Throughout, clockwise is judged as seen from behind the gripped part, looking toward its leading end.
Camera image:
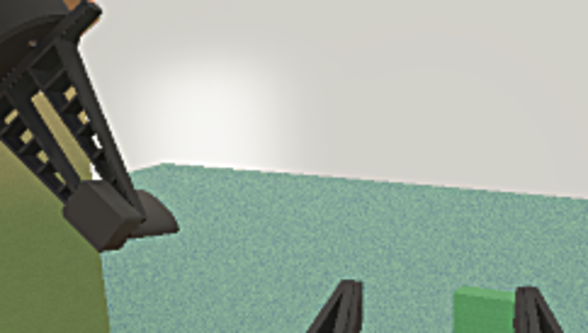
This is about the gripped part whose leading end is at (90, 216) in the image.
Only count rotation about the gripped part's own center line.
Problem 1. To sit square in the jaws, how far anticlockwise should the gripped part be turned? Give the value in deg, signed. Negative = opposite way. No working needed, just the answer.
11
